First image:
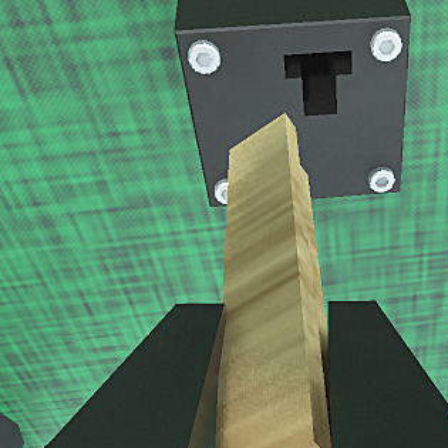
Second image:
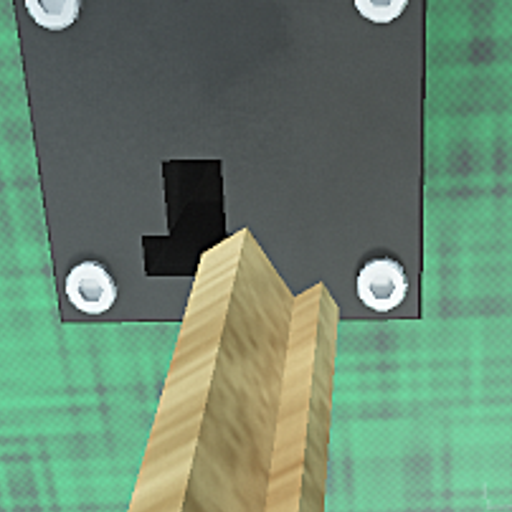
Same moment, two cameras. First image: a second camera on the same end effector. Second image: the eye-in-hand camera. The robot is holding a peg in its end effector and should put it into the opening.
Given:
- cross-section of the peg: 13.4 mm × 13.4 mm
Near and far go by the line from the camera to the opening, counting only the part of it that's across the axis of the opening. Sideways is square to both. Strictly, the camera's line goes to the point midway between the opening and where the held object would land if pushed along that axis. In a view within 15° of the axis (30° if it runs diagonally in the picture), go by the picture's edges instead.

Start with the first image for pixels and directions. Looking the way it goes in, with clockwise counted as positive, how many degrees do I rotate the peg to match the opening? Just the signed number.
+30.2
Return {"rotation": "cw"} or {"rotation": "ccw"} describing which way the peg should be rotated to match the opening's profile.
{"rotation": "cw"}
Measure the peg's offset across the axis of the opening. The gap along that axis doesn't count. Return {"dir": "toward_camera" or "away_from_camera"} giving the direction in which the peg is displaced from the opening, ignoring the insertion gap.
{"dir": "toward_camera"}
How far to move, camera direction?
1.2 mm away from the camera.
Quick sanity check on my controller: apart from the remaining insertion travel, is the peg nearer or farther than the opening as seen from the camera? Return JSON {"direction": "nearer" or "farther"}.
{"direction": "nearer"}
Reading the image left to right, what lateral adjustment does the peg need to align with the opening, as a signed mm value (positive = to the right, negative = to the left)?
+11.0 mm
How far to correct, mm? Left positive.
-11.0 mm
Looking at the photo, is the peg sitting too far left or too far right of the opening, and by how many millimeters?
Too far left, 11.0 mm
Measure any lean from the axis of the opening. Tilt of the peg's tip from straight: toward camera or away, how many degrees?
Away, 7.3°
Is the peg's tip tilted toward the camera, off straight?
No.
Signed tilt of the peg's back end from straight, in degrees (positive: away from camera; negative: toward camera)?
-7.3°
